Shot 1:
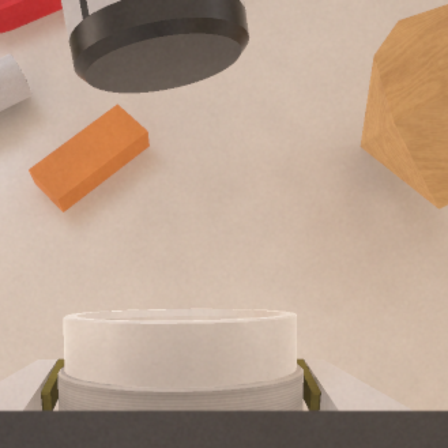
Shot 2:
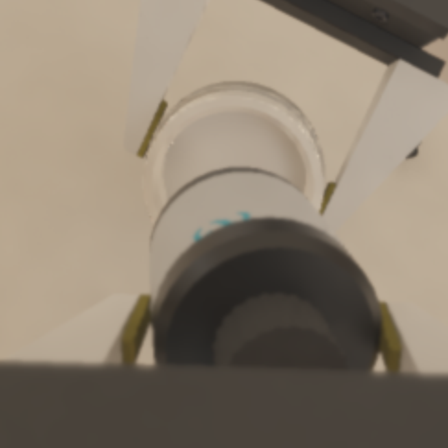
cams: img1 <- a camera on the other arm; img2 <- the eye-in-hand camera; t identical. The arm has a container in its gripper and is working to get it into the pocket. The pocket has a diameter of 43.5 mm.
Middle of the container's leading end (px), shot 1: [163, 67]
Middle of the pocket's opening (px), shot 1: [180, 313]
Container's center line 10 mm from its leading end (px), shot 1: [155, 18]
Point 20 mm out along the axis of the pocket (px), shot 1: [179, 225]
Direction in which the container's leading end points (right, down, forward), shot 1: [0.17, 0.98, 0.14]
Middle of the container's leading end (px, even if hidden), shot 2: [236, 249]
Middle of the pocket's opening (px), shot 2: [232, 187]
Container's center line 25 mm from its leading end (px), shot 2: [252, 294]
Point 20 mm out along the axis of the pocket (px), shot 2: [229, 206]
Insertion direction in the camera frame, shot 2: [0.02, -0.33, 0.94]
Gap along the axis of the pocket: 5.40 cm
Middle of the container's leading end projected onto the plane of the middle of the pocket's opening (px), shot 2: [244, 187]
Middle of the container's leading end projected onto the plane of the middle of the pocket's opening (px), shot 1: [166, 314]
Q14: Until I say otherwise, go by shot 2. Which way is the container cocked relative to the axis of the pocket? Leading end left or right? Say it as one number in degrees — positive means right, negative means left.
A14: -10
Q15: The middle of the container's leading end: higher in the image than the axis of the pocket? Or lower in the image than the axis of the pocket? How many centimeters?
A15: 0.01 cm higher
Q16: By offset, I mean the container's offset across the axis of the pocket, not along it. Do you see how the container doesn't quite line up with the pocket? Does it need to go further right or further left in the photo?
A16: It needs to go further left.
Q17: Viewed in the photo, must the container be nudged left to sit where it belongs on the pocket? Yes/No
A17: Yes
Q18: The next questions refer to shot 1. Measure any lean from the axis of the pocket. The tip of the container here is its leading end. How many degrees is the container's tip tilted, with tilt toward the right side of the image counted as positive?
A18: 9°
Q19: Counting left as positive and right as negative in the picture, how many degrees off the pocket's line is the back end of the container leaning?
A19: 9°
